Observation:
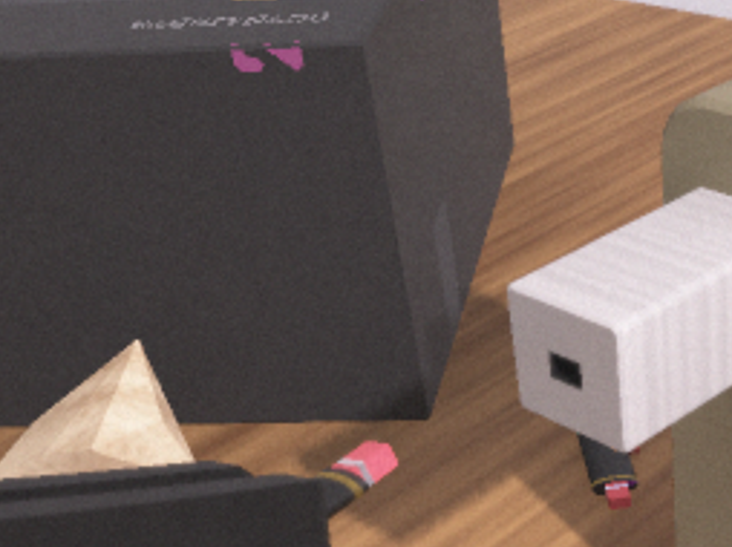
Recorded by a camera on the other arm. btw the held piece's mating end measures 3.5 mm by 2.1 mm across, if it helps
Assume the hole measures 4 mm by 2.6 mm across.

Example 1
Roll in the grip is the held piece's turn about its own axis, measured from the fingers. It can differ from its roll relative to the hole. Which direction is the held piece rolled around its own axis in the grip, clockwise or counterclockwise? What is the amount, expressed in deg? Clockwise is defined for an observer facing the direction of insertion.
Hard to tell from this view: somewhere between 10° clockwise and 22° counterclockwise. I'd look again from closer, or from another side.
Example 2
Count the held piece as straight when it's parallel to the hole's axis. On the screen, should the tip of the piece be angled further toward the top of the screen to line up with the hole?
No
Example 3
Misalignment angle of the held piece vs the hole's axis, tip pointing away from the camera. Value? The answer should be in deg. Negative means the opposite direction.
-3
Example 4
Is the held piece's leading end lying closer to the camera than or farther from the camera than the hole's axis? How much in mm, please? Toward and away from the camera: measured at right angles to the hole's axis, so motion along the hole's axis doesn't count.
Closer, 0.4 mm
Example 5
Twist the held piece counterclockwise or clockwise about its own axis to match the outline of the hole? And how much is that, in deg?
Unclear from this view: probably between 42° clockwise and 11° clockwise. I'd look again from closer, or from another side.
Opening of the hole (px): (565, 370)
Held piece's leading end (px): (383, 452)
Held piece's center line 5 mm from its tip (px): (340, 483)
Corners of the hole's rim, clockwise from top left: (549, 352), (579, 365), (581, 389), (552, 376)
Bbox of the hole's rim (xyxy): [549, 352, 581, 389]
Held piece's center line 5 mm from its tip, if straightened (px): (338, 477)
